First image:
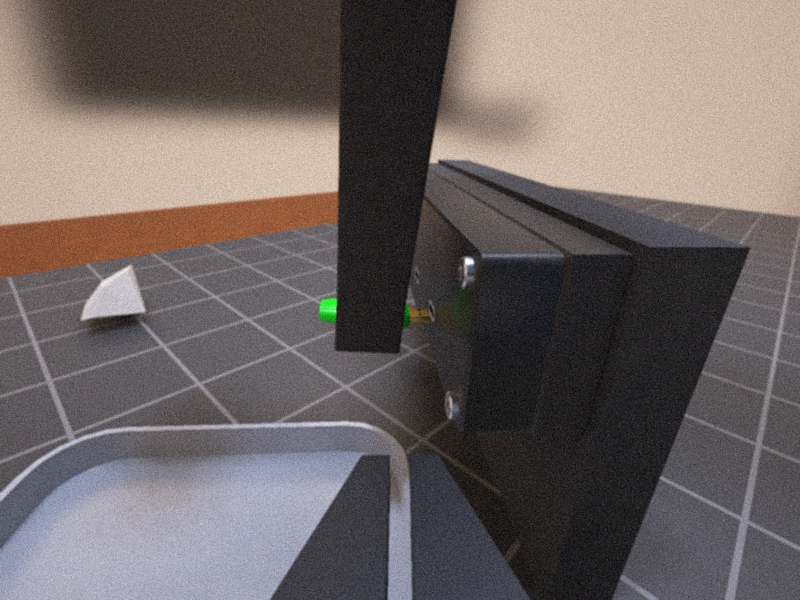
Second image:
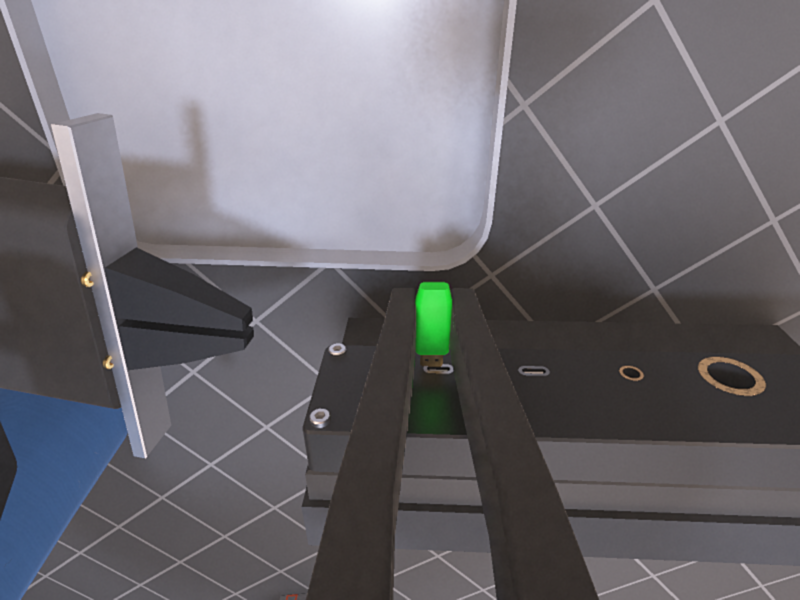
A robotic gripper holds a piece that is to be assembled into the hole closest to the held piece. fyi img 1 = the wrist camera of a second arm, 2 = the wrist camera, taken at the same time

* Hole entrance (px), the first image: (431, 310)
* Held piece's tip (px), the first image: (428, 316)
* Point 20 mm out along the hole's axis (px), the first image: (371, 311)
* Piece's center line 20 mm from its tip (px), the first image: (367, 312)
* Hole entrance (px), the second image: (438, 368)
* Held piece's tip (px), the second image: (431, 364)
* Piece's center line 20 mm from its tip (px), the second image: (433, 321)
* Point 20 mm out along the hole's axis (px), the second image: (440, 323)
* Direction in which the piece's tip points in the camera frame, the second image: [0.01, 0.81, 0.58]
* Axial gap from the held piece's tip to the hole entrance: 1.3 mm
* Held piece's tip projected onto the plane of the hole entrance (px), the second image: (431, 367)
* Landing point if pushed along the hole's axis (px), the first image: (432, 316)
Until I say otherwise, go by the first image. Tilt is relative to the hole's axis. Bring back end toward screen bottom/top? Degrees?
Toward screen bottom, 3.8°
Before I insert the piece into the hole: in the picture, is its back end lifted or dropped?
Lifted
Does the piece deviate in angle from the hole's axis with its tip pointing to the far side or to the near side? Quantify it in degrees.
Far side, 1.3 degrees
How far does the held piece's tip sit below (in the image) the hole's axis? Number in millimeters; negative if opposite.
1.8
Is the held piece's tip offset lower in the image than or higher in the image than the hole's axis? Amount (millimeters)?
Lower, 1.8 mm
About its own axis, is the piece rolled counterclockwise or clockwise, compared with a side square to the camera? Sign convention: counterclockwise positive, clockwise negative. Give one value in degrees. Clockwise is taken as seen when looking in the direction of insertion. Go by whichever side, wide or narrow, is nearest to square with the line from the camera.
-23.5
